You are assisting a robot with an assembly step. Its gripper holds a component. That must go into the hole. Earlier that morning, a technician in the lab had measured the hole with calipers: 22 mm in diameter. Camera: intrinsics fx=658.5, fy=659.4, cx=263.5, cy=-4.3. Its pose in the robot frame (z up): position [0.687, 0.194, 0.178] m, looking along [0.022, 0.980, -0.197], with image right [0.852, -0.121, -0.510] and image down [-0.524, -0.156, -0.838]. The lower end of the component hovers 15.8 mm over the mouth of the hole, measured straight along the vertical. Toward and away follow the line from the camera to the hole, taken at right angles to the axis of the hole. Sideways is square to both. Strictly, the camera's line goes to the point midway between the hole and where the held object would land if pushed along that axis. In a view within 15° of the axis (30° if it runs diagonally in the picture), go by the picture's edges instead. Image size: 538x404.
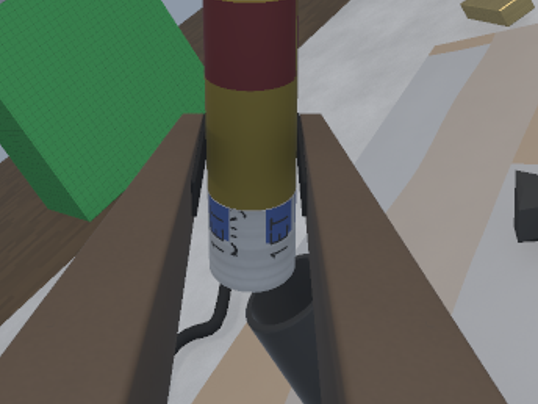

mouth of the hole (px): (287, 289)
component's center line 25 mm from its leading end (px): (251, 172)
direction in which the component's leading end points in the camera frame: [0.00, 0.96, 0.27]
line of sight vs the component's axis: 52°
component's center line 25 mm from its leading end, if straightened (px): (198, 183)
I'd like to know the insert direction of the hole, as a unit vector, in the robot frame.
[0.00, 0.00, -1.00]
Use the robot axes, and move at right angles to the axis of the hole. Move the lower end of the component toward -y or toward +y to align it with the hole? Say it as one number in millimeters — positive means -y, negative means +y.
-7.3
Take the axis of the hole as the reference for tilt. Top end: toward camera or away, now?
toward
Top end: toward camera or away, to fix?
away
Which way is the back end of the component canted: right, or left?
It's canted right.
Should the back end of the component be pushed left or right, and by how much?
Left, 28°
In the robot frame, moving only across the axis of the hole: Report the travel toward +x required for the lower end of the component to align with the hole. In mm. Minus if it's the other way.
2.1
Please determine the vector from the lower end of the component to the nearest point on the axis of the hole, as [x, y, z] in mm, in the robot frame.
[2.1, 7.3, 0.0]
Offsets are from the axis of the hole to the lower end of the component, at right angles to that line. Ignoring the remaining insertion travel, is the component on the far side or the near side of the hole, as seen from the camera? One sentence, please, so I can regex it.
It is on the near side.
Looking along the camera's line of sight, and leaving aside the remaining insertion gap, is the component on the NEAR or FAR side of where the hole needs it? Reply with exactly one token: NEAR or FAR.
NEAR
